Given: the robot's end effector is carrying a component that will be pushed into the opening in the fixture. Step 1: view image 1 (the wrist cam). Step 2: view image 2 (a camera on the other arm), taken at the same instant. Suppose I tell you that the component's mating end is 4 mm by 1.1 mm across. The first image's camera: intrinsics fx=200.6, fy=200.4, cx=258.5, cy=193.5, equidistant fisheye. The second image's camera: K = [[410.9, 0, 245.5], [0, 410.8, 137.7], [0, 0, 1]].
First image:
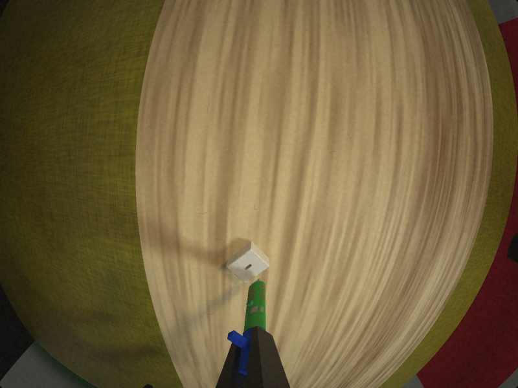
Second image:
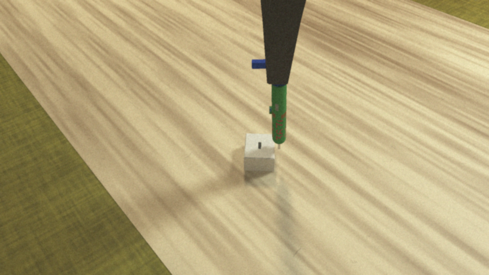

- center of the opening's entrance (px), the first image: (247, 267)
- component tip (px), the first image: (257, 281)
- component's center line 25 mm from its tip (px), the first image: (255, 316)
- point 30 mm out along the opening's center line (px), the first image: (243, 311)
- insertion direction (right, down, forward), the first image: [0.00, -0.21, 0.98]
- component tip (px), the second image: (279, 146)
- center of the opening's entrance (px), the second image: (259, 145)
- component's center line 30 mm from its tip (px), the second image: (279, 89)
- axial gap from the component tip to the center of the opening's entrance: 1.3 mm
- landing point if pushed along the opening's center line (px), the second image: (278, 148)
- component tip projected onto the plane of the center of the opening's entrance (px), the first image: (257, 279)

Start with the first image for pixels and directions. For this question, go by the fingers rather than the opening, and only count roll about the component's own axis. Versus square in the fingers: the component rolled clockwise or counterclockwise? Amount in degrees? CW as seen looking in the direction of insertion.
Unclear from this view: somewhere between 9° clockwise and 22° counterclockwise. A closer look or another angle would help.

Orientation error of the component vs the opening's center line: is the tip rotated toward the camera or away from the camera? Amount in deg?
away, 3°

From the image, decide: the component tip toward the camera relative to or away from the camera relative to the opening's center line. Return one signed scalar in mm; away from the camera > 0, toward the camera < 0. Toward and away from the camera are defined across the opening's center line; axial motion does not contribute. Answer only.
7.2

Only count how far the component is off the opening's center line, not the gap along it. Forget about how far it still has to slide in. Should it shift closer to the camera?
Yes

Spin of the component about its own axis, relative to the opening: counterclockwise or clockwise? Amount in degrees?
Can't tell exactly from this view: probably between 20° clockwise and 11° counterclockwise. A closer look or another angle would help.
